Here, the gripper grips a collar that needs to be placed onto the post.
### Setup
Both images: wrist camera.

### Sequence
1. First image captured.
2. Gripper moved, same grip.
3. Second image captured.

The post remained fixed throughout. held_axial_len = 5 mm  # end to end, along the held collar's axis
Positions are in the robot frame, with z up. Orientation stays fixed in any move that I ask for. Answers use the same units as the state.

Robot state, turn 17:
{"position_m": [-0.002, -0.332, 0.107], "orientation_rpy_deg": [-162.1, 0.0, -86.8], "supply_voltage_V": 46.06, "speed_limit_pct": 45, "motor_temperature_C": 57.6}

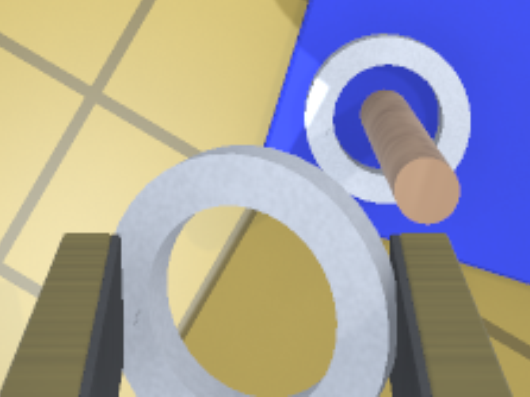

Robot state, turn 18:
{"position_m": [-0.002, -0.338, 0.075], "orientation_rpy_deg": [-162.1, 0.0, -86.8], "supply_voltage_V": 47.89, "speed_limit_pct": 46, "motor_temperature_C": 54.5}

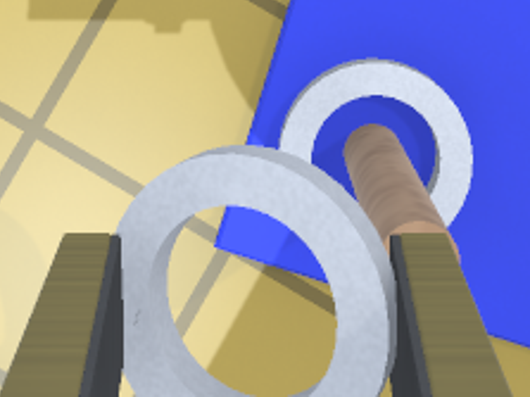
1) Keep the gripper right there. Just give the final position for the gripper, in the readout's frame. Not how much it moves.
[-0.002, -0.338, 0.075]
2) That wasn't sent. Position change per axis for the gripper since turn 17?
[0.000, -0.006, -0.032]
